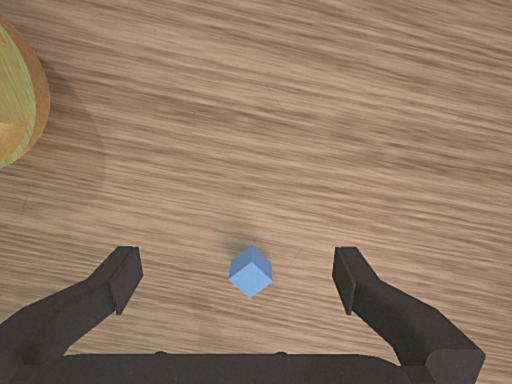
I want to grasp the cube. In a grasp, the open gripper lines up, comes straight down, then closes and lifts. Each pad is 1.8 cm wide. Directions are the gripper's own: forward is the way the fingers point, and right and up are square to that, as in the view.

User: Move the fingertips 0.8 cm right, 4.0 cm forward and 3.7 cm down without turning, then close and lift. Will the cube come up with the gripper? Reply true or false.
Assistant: true

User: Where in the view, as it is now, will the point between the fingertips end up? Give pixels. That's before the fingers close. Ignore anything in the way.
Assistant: (252, 272)

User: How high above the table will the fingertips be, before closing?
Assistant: 1.9 cm

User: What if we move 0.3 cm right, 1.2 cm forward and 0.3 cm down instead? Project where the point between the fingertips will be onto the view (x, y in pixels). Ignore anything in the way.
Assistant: (243, 252)

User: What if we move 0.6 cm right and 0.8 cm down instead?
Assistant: (249, 273)

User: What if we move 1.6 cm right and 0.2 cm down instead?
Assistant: (267, 264)

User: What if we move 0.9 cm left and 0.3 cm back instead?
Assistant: (219, 264)

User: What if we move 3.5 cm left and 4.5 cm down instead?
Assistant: (178, 326)

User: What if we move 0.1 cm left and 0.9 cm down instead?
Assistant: (236, 275)

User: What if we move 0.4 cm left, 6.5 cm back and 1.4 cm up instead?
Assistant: (207, 353)
